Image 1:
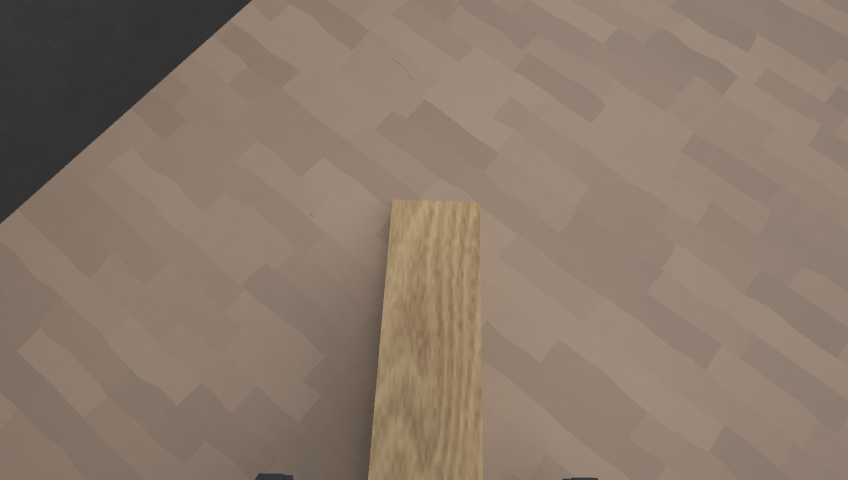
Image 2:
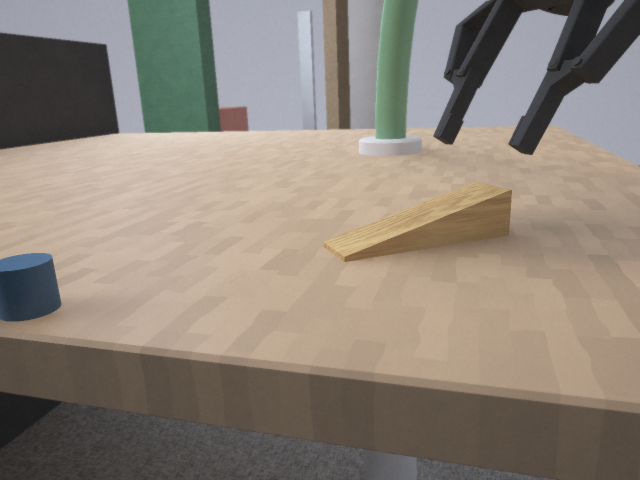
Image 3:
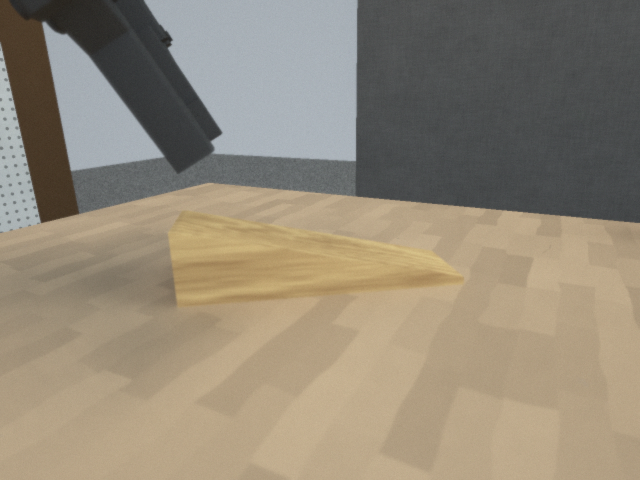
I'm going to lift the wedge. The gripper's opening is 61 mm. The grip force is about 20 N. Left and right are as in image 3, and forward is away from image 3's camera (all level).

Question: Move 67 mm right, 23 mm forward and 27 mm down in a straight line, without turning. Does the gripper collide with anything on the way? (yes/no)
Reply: no
